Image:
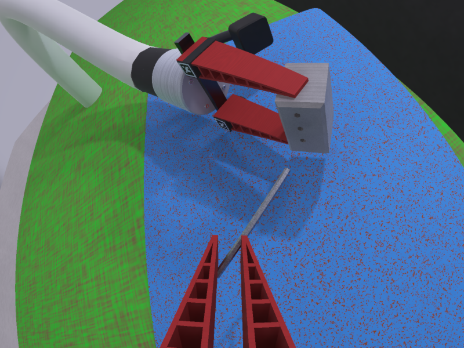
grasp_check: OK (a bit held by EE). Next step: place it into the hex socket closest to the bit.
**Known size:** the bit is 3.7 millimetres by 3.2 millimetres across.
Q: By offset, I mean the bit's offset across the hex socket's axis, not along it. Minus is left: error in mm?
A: 1.9 mm
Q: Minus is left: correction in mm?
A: -1.9 mm
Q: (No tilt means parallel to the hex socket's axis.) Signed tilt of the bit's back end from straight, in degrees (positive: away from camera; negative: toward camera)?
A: +5°
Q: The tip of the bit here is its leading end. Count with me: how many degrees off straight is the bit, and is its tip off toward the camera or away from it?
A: 5 degrees, toward the camera.
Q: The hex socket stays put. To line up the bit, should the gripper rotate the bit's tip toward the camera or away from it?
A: Rotate the tip 5° away from the camera.
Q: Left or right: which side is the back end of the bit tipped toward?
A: Left
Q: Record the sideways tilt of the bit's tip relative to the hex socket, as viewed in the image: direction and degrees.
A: Right, 18°
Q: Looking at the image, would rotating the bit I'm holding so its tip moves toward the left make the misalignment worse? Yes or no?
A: No
